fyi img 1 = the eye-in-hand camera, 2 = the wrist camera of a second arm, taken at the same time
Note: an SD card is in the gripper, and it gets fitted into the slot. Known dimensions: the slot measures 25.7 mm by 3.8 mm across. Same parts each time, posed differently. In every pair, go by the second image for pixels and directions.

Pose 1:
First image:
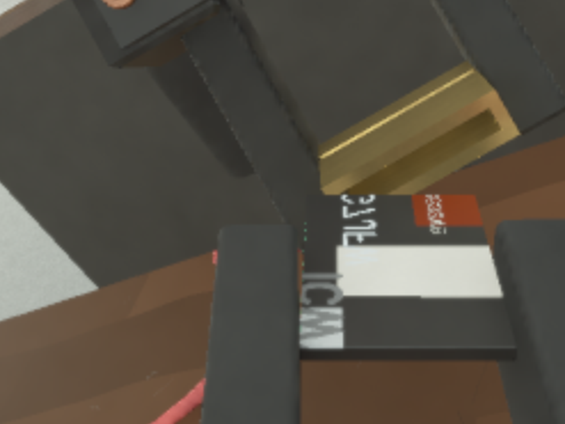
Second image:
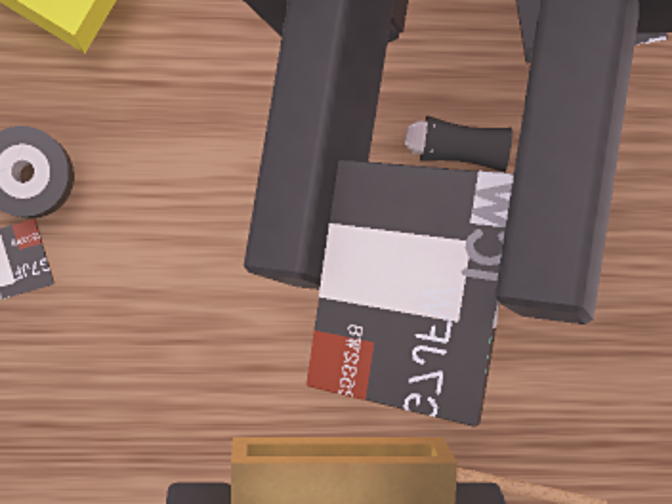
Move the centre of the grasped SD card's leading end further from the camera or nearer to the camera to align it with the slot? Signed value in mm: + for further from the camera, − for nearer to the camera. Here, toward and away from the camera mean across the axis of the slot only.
-1.6
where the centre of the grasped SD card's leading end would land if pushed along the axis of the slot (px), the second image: (386, 447)
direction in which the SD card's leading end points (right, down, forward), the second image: [-0.14, 0.99, 0.10]
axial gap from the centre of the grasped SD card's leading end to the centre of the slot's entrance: 6.3 mm

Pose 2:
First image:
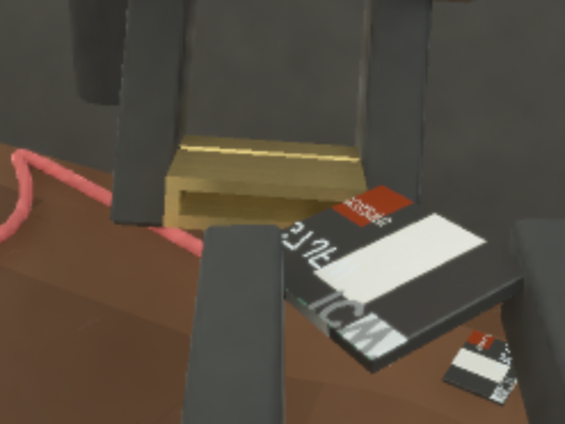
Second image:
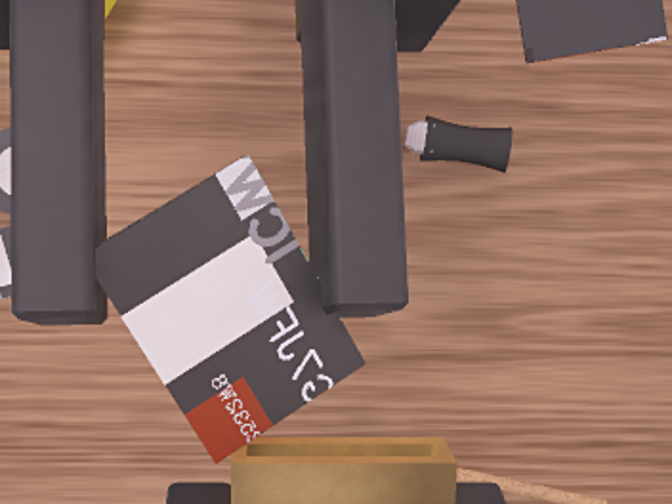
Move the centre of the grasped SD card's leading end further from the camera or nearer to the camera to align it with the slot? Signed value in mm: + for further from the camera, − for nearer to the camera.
1.4
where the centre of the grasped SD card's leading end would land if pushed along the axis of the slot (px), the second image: (289, 452)
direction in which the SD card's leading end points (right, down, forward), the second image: [0.49, 0.84, 0.23]
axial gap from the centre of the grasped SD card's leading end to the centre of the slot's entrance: 5.9 mm

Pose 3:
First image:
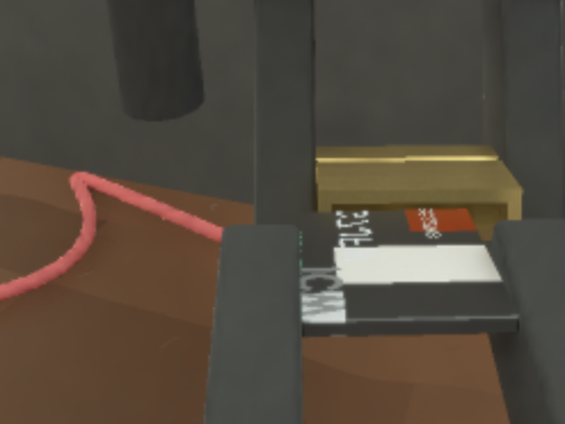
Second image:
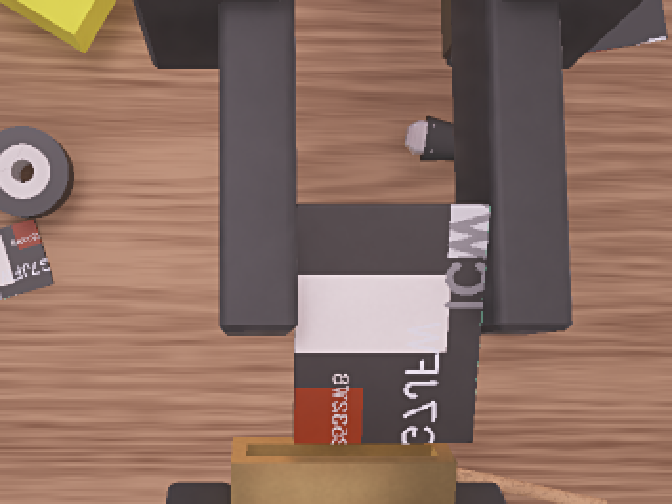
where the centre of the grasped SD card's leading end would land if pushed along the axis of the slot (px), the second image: (381, 451)
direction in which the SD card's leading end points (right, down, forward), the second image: [0.00, 0.97, 0.24]
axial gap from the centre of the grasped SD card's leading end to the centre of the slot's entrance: 1.5 mm

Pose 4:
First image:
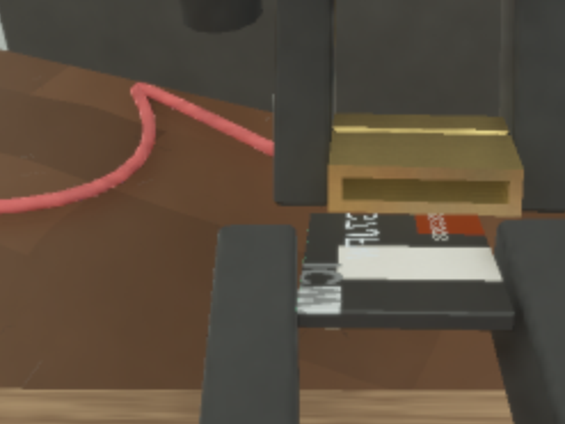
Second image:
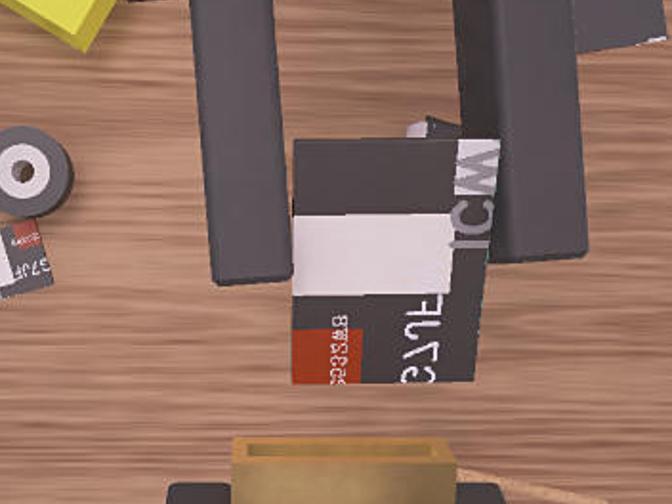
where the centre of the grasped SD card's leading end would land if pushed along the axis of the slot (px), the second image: (378, 449)
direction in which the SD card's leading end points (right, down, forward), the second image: [0.01, 0.92, 0.38]
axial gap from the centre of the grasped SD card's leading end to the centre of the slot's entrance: 10.1 mm

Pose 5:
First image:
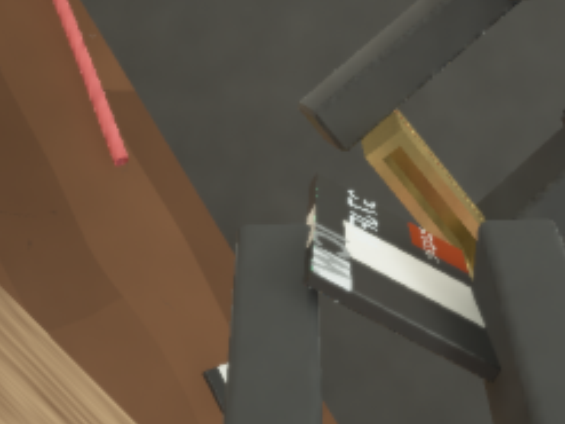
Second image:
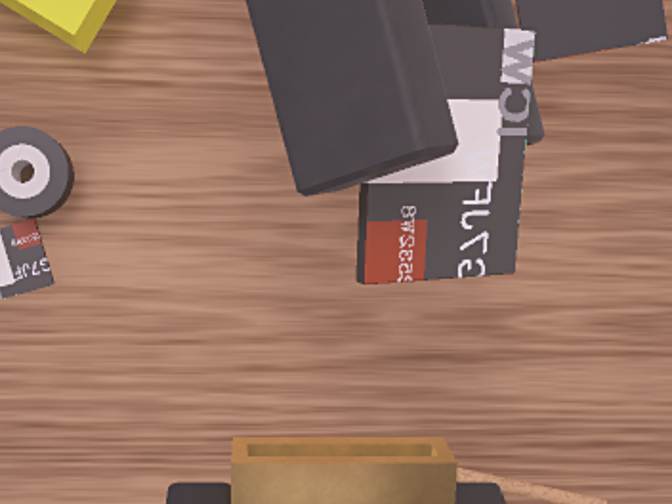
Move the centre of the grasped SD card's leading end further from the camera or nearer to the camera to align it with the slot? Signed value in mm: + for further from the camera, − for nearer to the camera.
-6.3
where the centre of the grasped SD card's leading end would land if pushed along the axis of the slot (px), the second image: (428, 437)
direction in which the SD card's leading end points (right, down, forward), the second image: [-0.01, 0.98, 0.21]
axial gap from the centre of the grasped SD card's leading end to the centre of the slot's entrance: 23.1 mm

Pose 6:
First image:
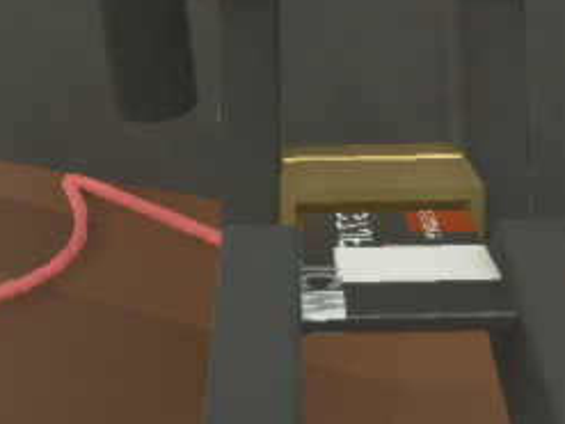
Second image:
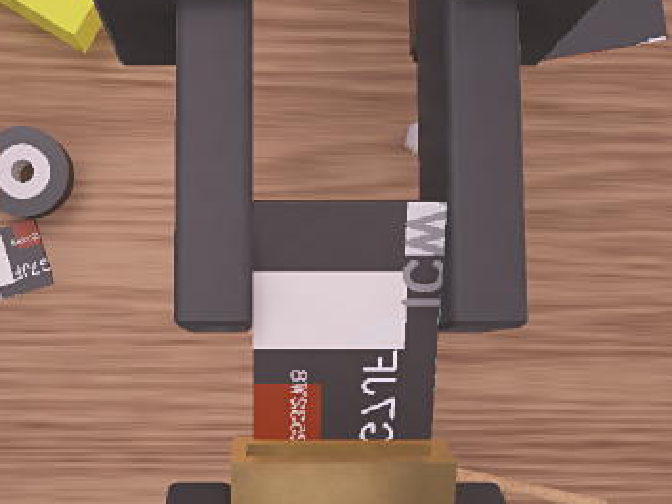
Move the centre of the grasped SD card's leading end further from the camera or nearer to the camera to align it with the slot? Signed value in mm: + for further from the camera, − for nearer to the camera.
0.0
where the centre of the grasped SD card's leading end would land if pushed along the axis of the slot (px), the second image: (341, 449)
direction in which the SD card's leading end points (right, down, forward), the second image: [0.00, 0.97, 0.25]
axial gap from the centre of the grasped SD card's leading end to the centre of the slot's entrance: 1.9 mm
